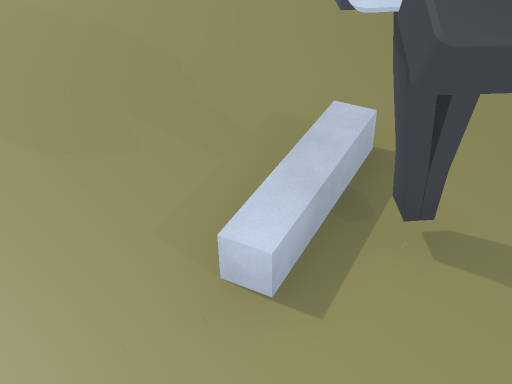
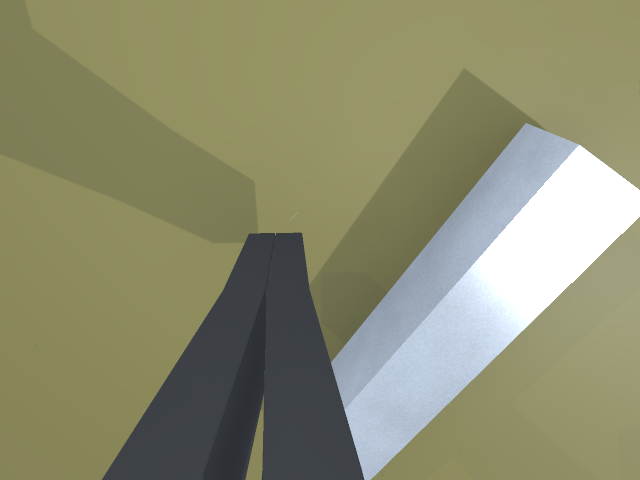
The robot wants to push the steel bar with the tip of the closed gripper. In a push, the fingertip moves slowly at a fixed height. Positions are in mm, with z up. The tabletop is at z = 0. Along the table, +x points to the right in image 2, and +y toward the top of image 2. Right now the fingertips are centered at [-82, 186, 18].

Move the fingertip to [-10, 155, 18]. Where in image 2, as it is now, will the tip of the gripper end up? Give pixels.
[504, 346]

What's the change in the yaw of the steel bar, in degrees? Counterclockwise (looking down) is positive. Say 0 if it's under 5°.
-30

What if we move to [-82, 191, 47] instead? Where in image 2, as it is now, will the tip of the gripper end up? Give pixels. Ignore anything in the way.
[267, 312]
